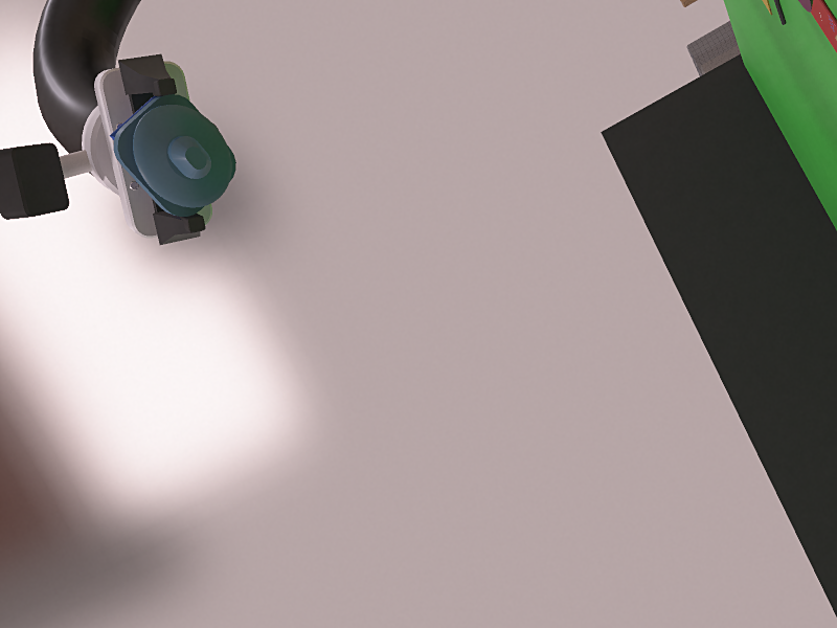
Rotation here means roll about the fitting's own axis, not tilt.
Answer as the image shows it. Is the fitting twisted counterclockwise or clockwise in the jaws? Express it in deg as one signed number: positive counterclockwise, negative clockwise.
30
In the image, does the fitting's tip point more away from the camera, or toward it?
toward
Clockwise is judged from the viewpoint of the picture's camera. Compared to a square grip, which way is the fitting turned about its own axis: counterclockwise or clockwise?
counterclockwise
